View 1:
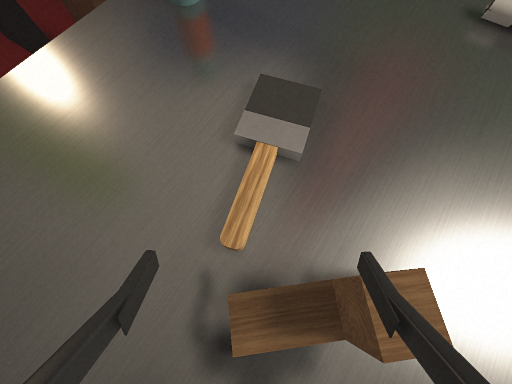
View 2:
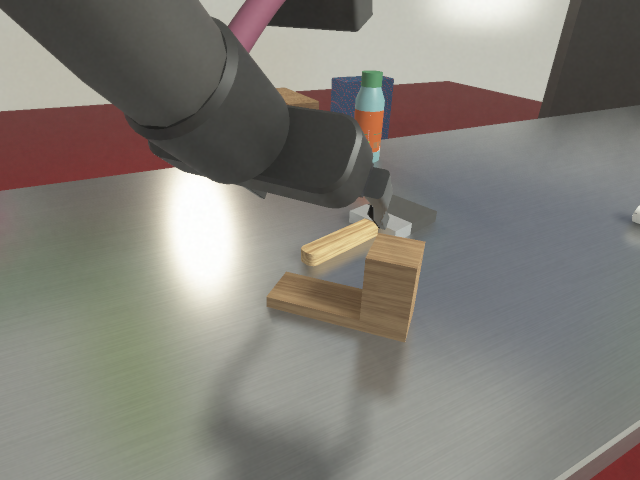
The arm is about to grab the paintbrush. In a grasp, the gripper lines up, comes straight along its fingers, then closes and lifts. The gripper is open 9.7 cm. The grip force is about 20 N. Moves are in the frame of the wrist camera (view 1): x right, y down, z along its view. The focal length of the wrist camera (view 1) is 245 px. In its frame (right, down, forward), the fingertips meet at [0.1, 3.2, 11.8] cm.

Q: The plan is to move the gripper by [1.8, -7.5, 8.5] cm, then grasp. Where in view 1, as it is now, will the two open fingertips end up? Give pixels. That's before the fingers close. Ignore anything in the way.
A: [219, 140] and [336, 140]

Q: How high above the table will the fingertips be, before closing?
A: 1.2 cm

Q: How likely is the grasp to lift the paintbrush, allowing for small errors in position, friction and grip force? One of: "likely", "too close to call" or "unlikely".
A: too close to call

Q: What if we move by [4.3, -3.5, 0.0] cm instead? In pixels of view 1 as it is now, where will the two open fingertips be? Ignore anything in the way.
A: [246, 185] and [448, 186]

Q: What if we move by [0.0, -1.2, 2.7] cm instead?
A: [175, 226] and [339, 227]

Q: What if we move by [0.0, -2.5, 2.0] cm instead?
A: [171, 203] and [343, 204]

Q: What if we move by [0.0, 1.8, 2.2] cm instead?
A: [172, 279] and [342, 281]

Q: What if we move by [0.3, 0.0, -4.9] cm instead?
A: [101, 304] and [443, 307]

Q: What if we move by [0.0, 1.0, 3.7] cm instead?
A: [180, 257] and [334, 258]

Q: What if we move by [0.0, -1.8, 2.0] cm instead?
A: [171, 216] and [343, 216]
